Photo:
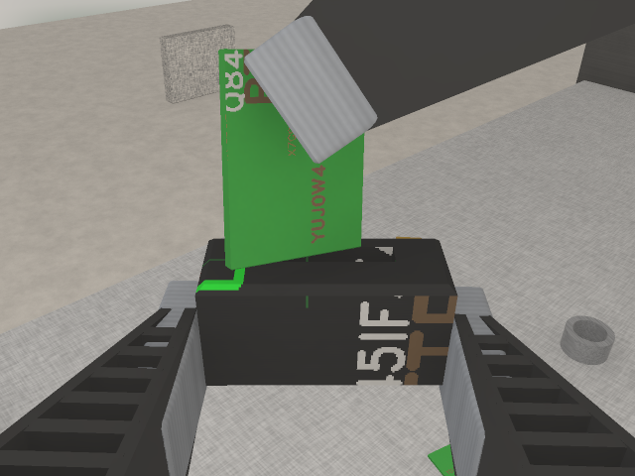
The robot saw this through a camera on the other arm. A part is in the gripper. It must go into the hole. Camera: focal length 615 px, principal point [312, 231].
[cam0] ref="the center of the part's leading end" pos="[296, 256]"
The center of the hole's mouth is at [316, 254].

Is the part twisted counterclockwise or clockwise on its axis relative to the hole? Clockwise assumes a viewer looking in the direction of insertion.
counterclockwise
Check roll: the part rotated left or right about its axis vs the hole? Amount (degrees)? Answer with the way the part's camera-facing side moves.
right, 31°
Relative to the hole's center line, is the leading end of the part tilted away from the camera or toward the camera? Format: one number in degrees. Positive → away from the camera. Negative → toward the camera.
-17
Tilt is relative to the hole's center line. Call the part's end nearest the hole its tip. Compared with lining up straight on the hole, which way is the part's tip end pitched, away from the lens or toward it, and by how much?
Toward the lens, 17°
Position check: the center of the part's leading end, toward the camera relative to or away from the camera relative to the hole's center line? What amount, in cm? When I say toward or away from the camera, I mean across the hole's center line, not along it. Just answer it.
toward, 0.4 cm
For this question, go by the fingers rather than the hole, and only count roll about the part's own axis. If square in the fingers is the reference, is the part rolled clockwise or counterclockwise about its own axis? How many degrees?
counterclockwise, 31°
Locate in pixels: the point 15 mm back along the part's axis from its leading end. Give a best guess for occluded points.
[296, 164]
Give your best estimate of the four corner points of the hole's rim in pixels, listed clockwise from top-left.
[240, 246], [393, 246], [396, 261], [237, 261]
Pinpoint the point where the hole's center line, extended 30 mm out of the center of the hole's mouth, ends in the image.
[318, 81]
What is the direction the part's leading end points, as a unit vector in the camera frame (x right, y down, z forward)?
[-0.01, 0.96, 0.27]
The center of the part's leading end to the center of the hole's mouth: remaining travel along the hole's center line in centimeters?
0.2 cm
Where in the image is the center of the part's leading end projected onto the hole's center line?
[317, 242]
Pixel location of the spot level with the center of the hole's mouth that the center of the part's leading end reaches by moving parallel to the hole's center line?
[296, 268]
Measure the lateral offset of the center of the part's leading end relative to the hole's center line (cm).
0.5 cm
